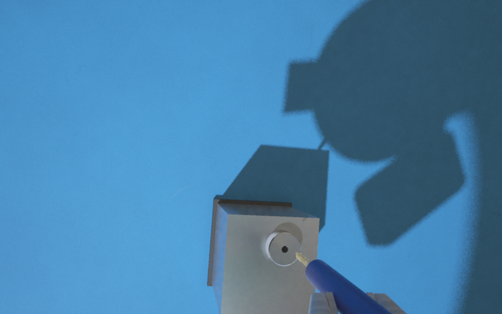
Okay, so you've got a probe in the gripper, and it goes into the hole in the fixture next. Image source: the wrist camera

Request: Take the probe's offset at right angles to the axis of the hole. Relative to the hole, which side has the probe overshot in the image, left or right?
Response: Right

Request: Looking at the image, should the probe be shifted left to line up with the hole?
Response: Yes

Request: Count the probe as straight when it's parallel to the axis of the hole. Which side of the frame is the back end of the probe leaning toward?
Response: Left
